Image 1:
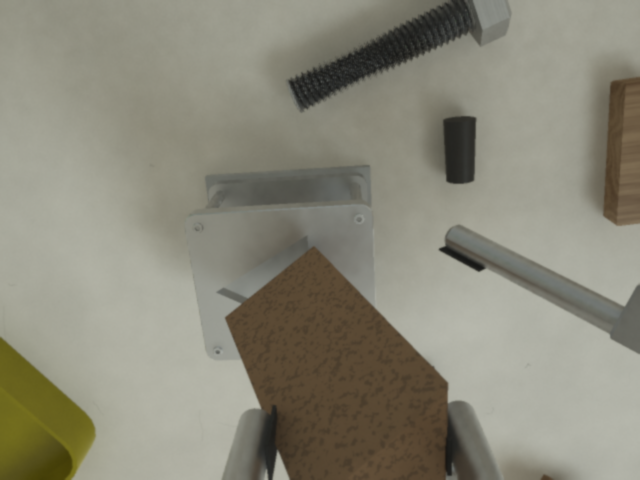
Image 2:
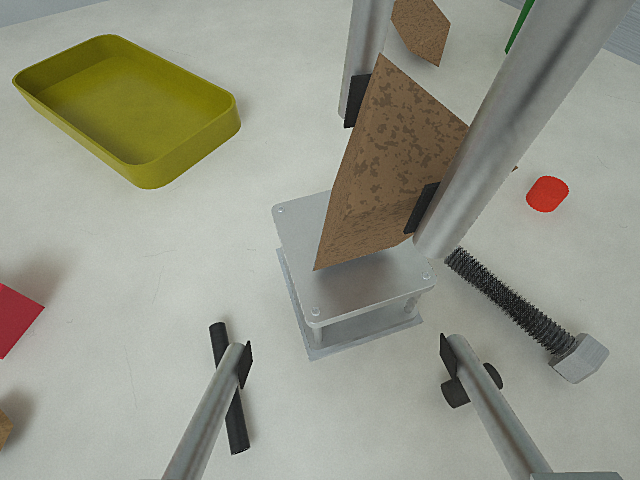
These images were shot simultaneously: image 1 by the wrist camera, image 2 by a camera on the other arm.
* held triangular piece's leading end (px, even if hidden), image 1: (286, 301)
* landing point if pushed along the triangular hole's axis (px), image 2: (346, 244)
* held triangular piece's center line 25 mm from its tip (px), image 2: (357, 221)
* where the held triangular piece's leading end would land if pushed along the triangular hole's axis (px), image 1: (288, 291)
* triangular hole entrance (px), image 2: (346, 237)
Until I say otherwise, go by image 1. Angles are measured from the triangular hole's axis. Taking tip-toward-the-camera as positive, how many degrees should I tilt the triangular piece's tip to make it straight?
5 degrees
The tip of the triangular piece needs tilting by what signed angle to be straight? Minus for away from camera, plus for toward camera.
+5°
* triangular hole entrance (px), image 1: (279, 289)
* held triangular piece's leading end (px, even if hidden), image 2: (347, 234)
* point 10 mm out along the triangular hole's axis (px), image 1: (276, 300)
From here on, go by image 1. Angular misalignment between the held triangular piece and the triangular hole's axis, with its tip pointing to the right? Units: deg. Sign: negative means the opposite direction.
-21
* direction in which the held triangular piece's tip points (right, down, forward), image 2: [-0.09, 0.23, 0.97]
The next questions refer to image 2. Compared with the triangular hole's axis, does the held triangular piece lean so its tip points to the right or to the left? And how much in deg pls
8° left
